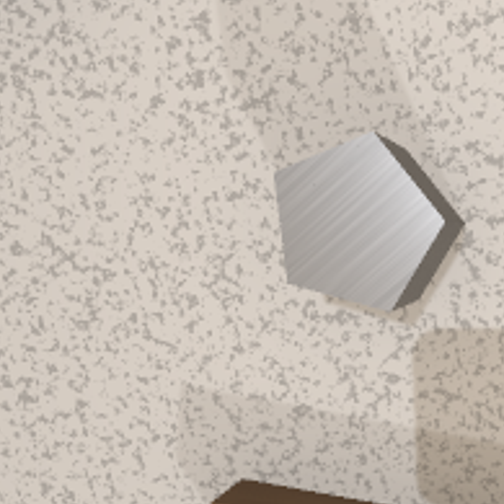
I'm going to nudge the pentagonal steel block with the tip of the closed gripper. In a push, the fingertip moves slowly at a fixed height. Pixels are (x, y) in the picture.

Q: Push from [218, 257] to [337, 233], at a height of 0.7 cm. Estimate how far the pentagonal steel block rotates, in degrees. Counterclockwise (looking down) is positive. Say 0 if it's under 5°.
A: 0
